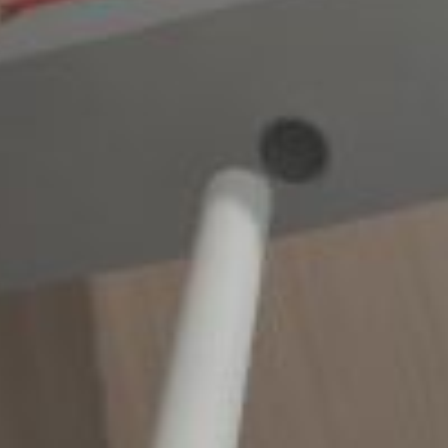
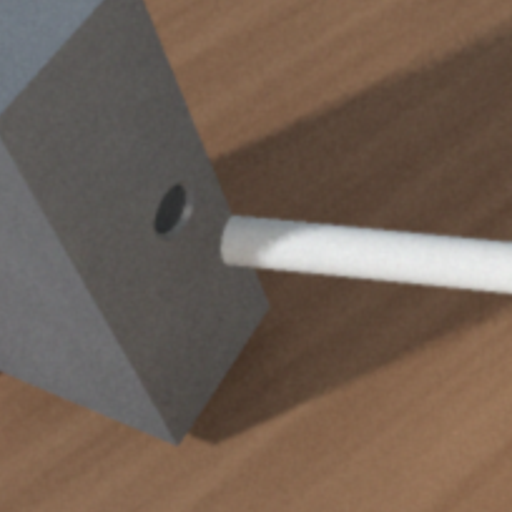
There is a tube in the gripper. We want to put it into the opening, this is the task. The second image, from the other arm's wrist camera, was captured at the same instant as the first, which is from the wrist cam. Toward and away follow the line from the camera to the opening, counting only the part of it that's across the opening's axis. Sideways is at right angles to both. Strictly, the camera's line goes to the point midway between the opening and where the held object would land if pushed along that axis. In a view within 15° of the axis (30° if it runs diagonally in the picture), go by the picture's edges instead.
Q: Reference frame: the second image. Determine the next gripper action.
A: Swing the tube's tail end 13° down in the image and 6° toward the camera, pivoting on its leading end. Shift the tube 1 mm up in the image and 6 mm toward the camera. Then push it straight in.
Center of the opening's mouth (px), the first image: (290, 154)
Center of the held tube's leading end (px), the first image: (238, 196)
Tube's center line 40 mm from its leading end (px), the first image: (198, 415)
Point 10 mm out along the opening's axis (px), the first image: (277, 180)
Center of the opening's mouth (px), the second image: (174, 211)
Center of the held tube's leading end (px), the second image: (231, 240)
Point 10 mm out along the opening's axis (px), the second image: (223, 228)
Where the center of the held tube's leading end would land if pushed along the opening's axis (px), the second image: (187, 223)
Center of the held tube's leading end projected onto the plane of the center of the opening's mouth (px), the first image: (252, 172)
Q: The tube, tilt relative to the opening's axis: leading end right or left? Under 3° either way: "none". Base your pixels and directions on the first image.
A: Left
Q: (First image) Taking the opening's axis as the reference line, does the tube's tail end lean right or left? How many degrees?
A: Right, 11°
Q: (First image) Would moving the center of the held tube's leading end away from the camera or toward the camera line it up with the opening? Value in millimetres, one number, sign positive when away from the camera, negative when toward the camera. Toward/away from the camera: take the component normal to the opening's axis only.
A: -5
